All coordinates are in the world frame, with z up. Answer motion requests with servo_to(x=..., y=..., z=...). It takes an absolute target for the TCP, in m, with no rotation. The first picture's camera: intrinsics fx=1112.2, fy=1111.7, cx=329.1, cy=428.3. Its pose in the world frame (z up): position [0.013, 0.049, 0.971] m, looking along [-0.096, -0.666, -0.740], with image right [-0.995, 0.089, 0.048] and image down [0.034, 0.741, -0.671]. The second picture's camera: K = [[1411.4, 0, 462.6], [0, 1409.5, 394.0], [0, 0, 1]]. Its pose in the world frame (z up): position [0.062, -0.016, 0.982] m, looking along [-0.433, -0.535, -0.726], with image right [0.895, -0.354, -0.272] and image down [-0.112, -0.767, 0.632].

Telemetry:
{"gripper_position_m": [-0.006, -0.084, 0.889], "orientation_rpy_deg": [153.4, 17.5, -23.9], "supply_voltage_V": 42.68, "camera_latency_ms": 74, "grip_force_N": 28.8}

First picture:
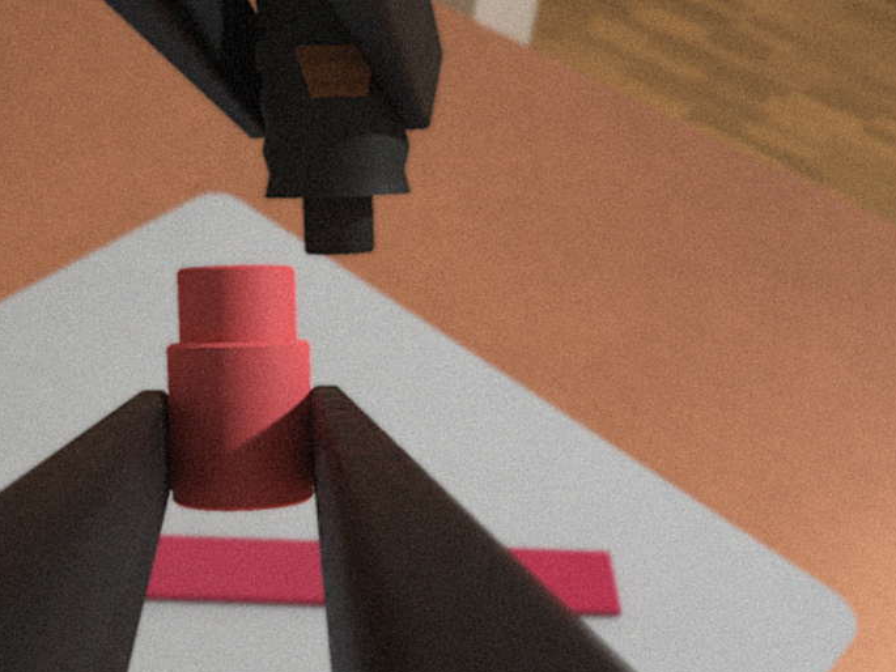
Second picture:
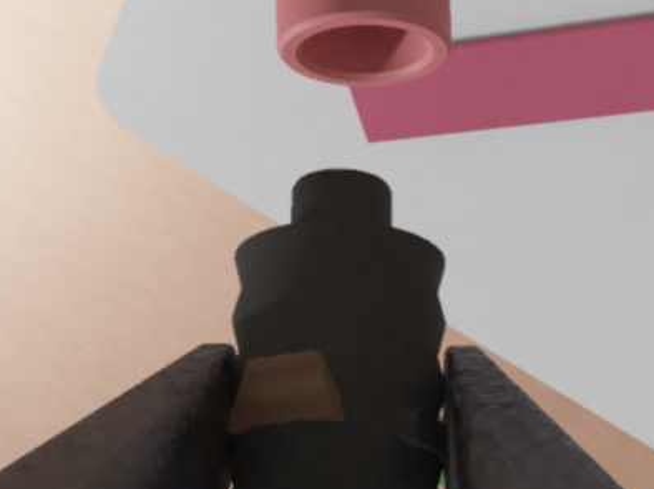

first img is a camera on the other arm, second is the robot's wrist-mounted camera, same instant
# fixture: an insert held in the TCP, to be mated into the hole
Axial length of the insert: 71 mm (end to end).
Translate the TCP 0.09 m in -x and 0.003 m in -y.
servo_to(x=-0.096, y=-0.087, z=0.889)
